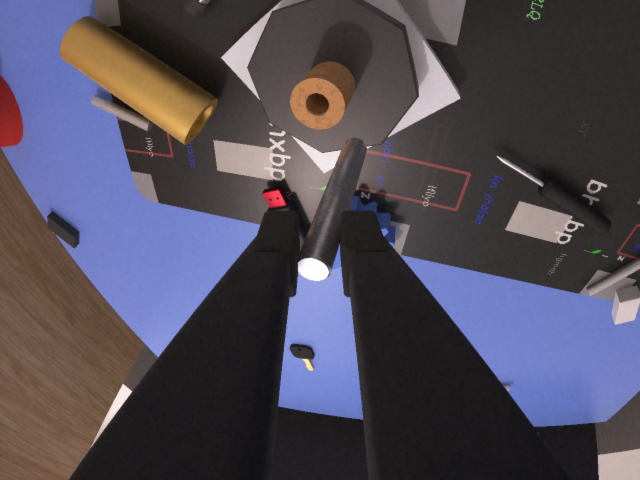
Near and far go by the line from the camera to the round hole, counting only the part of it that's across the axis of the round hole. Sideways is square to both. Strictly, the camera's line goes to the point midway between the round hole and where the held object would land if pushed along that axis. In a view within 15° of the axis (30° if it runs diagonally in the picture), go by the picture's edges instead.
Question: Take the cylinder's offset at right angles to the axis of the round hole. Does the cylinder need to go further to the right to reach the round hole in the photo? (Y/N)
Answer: N

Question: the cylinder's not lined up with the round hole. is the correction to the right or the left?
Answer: to the left

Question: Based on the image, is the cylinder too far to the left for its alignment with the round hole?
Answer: No
